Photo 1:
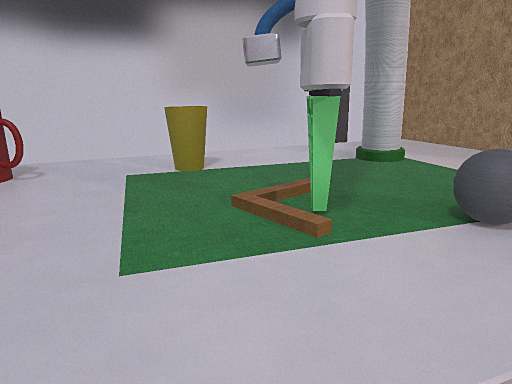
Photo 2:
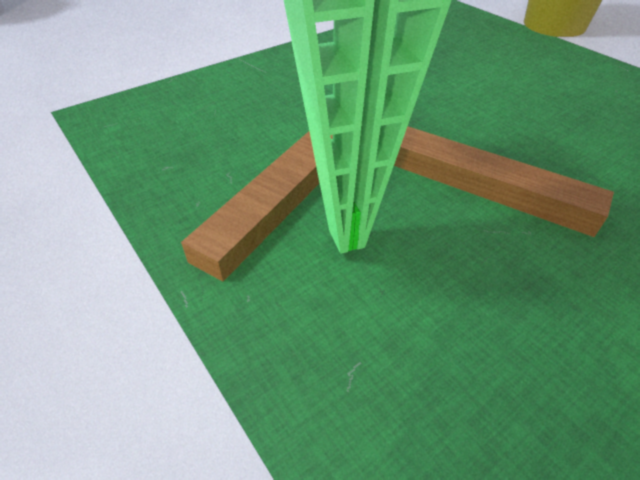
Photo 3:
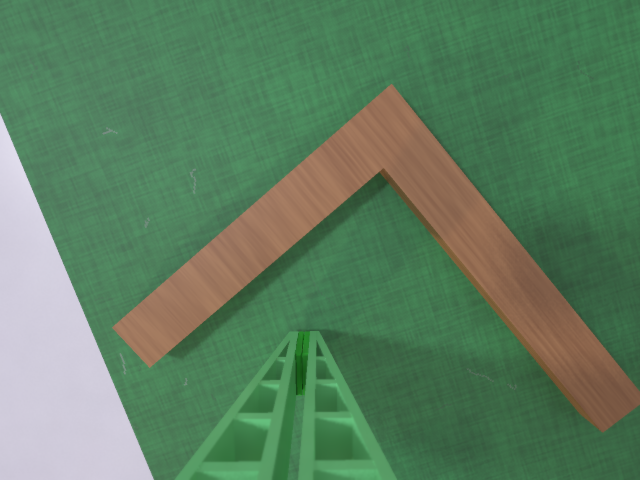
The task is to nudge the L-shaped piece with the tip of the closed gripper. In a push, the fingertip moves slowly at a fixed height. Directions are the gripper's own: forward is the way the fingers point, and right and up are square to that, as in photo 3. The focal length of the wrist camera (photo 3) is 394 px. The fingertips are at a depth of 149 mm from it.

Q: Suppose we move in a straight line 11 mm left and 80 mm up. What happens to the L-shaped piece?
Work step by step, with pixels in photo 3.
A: The push goes from (304, 349) to (270, 133).
In photo 3, it goes mostly up.
The center of mass is at (389, 256).
The push's line passes left of the center of mass.
Pushing up, left of the center of mass, turns it clockwise.
Answer: It slides, and turns clockwise by about 30° (seen from above).

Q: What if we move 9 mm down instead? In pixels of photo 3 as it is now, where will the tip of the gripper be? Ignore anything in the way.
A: (305, 373)

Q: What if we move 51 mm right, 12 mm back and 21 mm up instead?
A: (450, 302)

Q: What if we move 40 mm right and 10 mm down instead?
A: (409, 374)

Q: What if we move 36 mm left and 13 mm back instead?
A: (197, 365)
